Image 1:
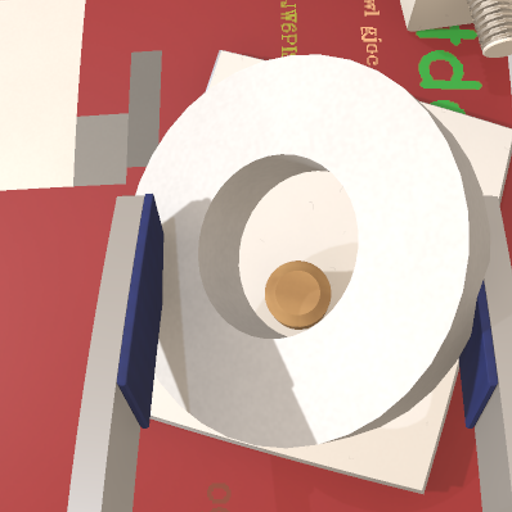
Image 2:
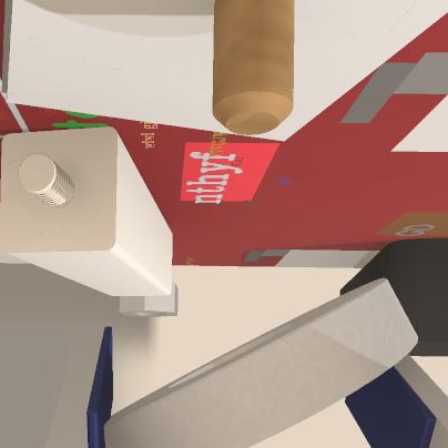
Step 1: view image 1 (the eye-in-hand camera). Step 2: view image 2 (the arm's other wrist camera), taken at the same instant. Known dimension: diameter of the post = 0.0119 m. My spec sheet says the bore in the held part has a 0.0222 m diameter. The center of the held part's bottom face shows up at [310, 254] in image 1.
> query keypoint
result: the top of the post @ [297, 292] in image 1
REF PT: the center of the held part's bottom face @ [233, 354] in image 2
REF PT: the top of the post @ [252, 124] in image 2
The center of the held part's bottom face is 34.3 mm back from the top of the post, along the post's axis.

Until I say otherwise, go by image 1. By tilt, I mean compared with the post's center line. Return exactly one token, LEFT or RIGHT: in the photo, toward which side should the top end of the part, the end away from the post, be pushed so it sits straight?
RIGHT

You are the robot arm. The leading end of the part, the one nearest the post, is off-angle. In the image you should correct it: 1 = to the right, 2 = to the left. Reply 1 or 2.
2

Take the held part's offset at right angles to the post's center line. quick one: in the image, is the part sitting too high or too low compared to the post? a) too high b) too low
a

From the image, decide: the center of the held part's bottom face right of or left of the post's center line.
right

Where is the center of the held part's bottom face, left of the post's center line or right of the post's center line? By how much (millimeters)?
right, 2.0 mm

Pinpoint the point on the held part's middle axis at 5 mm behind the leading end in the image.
[290, 249]

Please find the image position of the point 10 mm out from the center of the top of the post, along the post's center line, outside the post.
[296, 287]

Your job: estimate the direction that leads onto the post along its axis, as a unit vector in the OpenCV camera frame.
[0.00, 0.09, 1.00]

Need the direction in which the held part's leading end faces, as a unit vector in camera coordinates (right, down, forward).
[0.48, 0.08, 0.87]

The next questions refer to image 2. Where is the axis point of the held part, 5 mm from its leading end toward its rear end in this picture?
[248, 383]

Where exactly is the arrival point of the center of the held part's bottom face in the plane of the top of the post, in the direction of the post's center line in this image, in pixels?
[236, 129]

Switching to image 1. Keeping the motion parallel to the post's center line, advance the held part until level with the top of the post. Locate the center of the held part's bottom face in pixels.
[309, 280]
